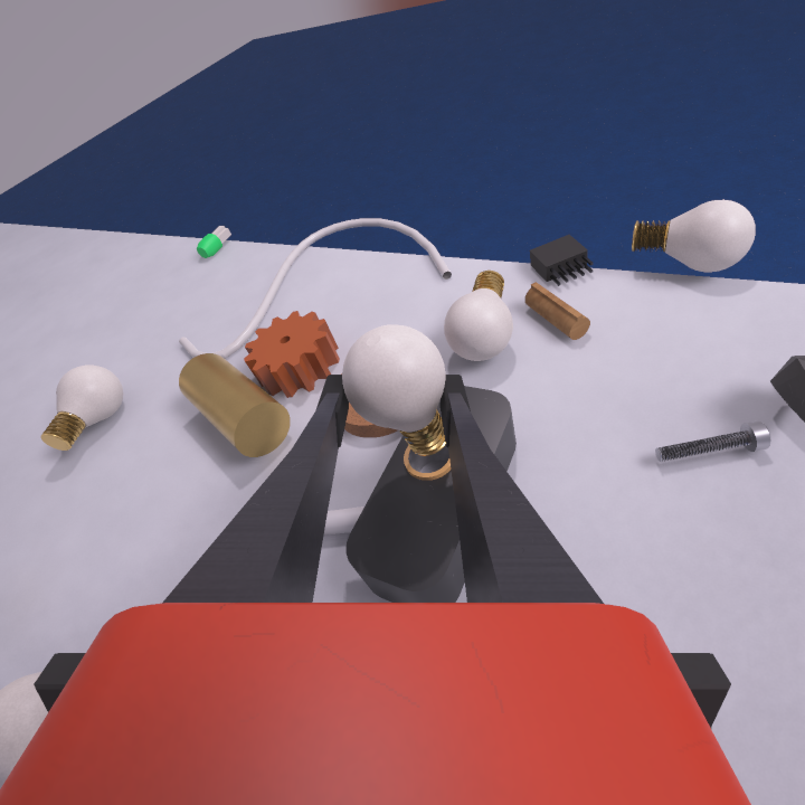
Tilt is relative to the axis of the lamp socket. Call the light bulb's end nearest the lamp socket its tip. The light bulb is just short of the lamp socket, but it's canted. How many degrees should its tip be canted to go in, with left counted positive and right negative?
+6°

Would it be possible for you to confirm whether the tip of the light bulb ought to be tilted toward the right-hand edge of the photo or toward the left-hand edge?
It ought to be tilted toward the left-hand edge.

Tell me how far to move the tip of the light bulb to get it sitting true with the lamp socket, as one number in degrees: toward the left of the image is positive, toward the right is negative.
6°

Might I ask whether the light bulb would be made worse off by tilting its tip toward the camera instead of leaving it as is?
Yes

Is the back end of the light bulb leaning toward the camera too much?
No

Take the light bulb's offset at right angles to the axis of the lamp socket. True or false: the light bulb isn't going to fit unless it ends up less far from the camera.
True

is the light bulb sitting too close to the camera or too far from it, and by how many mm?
too far from the camera, 1.7 mm

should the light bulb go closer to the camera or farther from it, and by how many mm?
closer to the camera, 1.7 mm

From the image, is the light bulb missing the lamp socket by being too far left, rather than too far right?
No

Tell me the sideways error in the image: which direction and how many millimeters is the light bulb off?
Right, 2.3 mm
